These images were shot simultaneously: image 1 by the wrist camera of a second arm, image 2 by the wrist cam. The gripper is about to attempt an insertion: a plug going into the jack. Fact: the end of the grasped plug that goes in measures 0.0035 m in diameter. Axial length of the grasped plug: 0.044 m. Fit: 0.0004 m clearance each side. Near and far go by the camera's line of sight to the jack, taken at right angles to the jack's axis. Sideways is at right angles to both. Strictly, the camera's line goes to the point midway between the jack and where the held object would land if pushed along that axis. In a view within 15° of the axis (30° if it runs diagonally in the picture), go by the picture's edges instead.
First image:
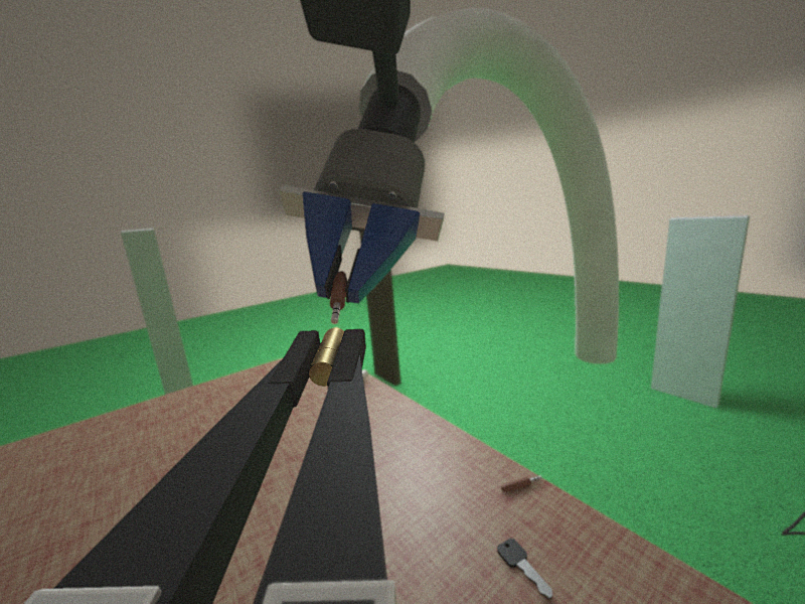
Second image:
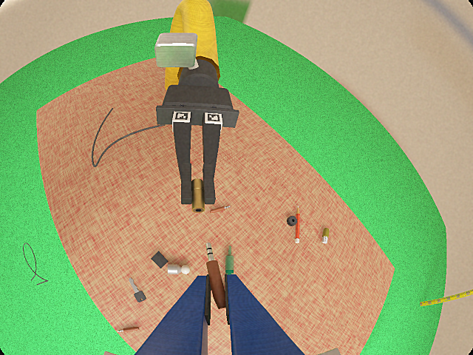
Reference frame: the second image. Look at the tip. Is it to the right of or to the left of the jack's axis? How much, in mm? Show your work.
Tip at [208, 243], jack at [198, 210]
Gap along the axis ≈ 22.9 mm
Pushed straight in, it lands at [205, 212]
Its miss has a component of 6.9 px right
Scale that way ≈ 1.42 px/mm
Offset = 6.9 / 1.42 = 4.9 mm
Final answer: right, 4.9 mm
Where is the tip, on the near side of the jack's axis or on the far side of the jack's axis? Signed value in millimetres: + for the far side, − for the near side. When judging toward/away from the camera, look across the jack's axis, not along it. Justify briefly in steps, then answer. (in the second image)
The second image: tip at [208, 243], jack at [198, 210]
The first image: tip at [334, 321], jack at [336, 338]
Let g be the gap along the axis, d the offset away from the second image's camera, and s the offset to the right in the second image
s ≈ 4.9 mm
In the second image it looks 22.3 mm out along the axis: 0.9 g + 0.44 d - 0.01 s = 22.3
In the first image it looks 6.8 mm out along the axis: 0.5 g - 0.82 d - 0.28 s = 6.8
Solving: g = 22.9 mm, d = 4.0 mm
Final answer: 4.0
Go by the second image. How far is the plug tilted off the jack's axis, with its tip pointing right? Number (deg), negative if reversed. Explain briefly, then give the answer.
Tip at [208, 243]
30 mm back along its center line: [217, 286]
If it were straight, that would be at [213, 288]
The difference has a component of 4.1 px right
At about 1.67 px/mm, that's 4.1 / 1.67 = 2.5 mm
Its back end leans asin(2.5 / 30) = 5° that way, so its tip points left
Final answer: -5
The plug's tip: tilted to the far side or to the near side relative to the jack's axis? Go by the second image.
far side
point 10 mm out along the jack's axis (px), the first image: [340, 326]
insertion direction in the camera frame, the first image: [0.00, 0.37, -0.93]
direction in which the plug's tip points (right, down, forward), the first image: [0.07, 0.54, -0.84]
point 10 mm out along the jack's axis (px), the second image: [199, 223]
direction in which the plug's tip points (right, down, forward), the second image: [-0.25, -0.67, 0.70]
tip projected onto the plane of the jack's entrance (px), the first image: [323, 347]
